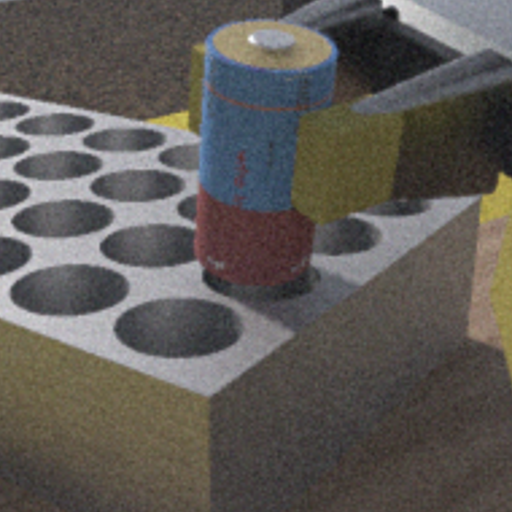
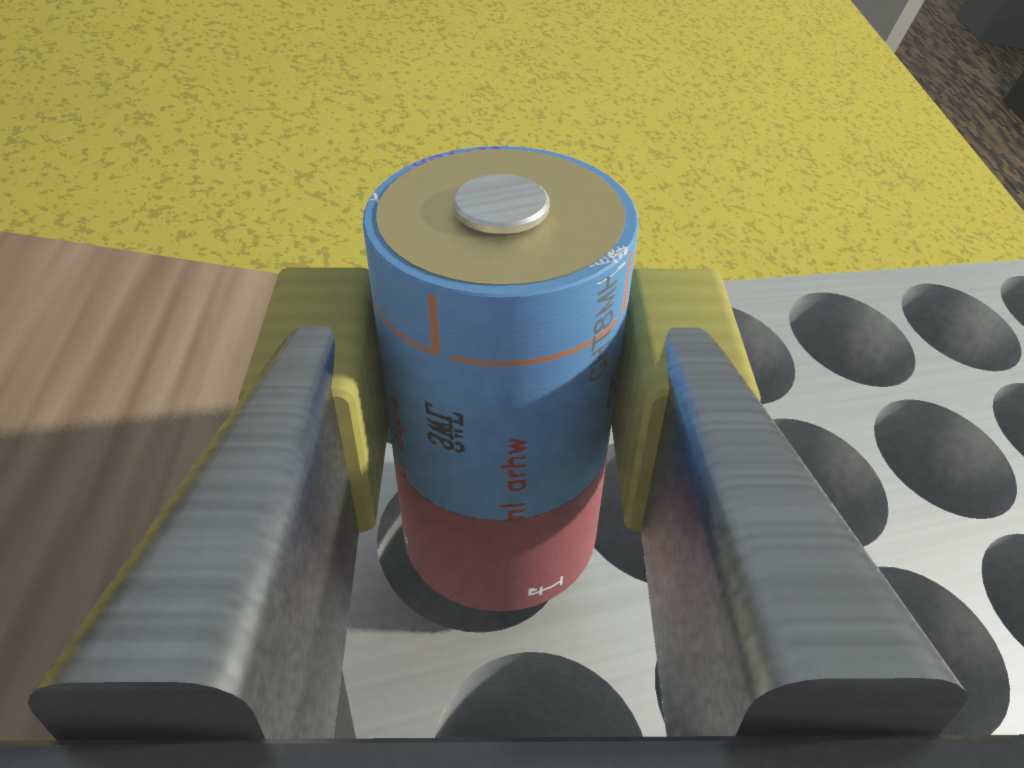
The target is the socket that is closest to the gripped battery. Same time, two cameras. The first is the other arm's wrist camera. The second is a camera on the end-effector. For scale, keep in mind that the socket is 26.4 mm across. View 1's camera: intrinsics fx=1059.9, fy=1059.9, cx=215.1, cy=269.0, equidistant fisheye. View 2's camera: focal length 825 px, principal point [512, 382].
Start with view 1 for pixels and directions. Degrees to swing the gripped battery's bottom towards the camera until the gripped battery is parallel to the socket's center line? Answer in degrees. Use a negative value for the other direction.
11

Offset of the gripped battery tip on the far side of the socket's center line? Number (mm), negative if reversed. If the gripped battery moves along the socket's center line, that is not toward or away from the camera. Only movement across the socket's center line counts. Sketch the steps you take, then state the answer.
View 1: bottom at [252, 252], socket at [261, 275]
View 2: bottom at [500, 527], socket at [472, 543]
Let g be the gap along the axis, d the offset away from view 1's camera, and s the offset to the right in view 1
s ≈ -1.9 mm
In view 1 it looks 5.1 mm out along the axis: 0.91 g + 0.42 d = 5.1
In view 2 it looks 3.0 mm across the axis (right is positive): 0.91 d - 0.41 s = 3.0
Solving: g = 4.5 mm, d = 2.4 mm
So: 2.4

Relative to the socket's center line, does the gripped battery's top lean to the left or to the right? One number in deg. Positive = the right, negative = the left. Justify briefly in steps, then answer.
Bottom at [252, 252]
50 mm back along its center line: [272, 43]
If it were straight, that would be at [255, 28]
The difference has a component of 16.7 px to the right
At about 4.98 px/mm, that's 16.7 / 4.98 = 3.4 mm
Its top leans asin(3.4 / 50) = 4° that way, so its bottom points to the left
So: 4
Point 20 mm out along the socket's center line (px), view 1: [262, 190]
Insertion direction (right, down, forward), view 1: [0.00, 0.91, 0.41]
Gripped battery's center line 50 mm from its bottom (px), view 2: [500, 209]
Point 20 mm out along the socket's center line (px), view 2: [500, 457]
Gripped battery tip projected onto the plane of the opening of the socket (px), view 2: [493, 545]
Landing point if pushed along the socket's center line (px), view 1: [252, 270]

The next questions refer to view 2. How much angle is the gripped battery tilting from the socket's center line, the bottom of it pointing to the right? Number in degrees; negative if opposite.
12
